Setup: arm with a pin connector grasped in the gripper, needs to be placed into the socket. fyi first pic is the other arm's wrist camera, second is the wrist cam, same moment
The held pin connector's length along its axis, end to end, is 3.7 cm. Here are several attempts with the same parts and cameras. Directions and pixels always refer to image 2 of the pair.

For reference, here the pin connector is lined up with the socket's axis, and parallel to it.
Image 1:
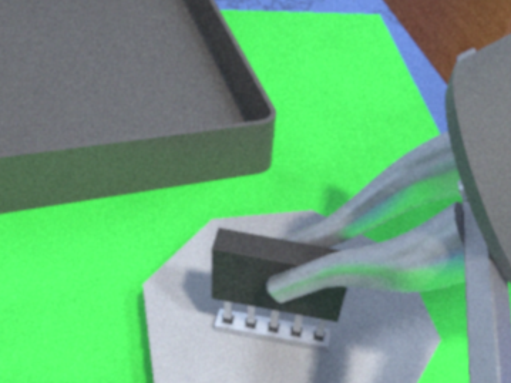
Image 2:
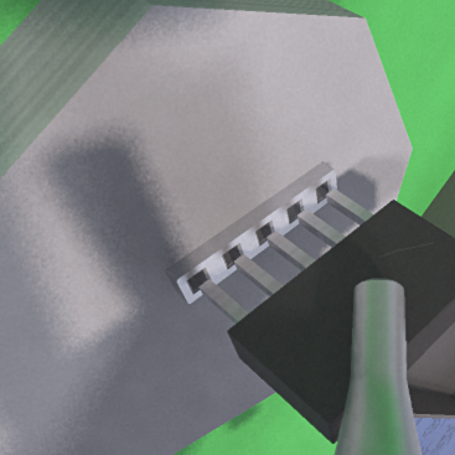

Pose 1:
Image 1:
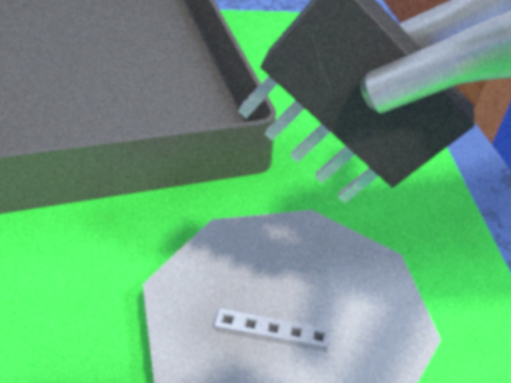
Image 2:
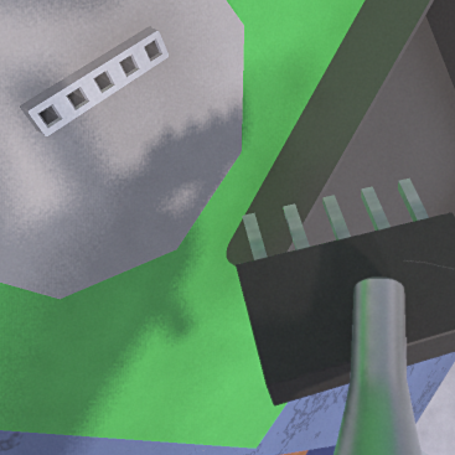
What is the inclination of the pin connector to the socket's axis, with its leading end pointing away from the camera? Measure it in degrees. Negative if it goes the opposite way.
17

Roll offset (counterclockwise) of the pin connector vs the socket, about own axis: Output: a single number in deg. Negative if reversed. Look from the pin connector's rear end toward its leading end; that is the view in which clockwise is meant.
-4

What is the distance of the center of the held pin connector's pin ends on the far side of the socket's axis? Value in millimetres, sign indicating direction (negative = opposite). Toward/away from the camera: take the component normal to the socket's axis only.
-2

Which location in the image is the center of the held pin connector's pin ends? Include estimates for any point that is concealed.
[328, 200]

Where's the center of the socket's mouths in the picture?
[104, 81]

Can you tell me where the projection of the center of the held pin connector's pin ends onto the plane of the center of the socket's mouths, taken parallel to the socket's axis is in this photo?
[100, 72]
